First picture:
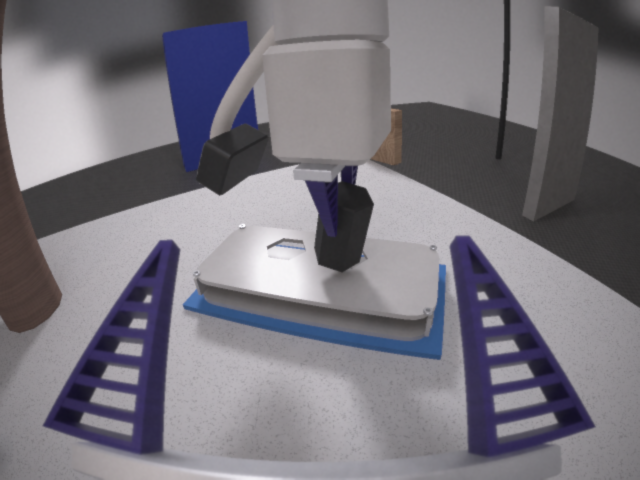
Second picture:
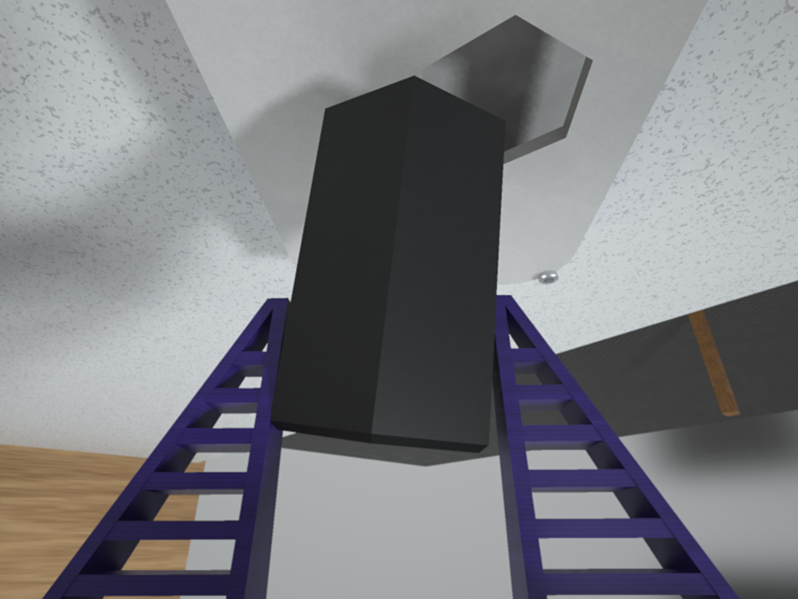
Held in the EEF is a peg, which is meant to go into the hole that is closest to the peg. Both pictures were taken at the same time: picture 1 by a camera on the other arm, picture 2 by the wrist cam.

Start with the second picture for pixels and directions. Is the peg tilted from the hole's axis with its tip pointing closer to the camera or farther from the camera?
Closer
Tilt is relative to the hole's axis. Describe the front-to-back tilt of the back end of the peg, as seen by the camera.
Leaning away from the camera
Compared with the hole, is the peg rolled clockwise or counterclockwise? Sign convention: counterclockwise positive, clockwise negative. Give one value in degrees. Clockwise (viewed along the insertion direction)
-2
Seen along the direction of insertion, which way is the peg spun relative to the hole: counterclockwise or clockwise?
It's spun clockwise.
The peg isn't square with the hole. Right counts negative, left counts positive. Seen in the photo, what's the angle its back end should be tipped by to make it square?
-9°
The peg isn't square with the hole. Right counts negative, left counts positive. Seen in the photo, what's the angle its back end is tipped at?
9°
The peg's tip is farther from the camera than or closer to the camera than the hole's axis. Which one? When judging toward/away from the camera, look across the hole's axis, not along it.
Closer
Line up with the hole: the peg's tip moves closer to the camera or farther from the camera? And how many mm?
5 mm farther
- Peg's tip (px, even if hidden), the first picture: (336, 256)
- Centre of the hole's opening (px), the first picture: (345, 256)
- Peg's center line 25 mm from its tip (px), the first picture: (341, 230)
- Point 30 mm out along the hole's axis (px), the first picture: (344, 222)
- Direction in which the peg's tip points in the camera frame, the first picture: [-0.10, 0.75, 0.66]
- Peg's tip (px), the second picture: (414, 140)
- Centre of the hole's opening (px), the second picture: (499, 106)
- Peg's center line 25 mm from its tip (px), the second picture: (400, 263)
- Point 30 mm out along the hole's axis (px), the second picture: (518, 224)
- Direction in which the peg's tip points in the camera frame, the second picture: [0.11, -0.96, 0.27]
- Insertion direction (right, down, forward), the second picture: [0.00, -0.88, 0.47]
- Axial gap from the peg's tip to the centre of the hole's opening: 11 mm
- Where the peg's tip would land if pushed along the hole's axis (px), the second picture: (413, 101)
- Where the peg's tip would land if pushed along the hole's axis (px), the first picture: (337, 268)
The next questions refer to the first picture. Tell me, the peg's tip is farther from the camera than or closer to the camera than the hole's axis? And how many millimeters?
16 mm closer
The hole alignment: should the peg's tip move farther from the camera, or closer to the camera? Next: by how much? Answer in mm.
16 mm farther
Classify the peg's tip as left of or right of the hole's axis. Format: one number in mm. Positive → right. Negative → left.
-7
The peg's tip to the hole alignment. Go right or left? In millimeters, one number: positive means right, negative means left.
7
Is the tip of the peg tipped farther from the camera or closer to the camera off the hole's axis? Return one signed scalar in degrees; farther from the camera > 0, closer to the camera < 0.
10
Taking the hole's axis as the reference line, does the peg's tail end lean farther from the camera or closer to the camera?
Closer
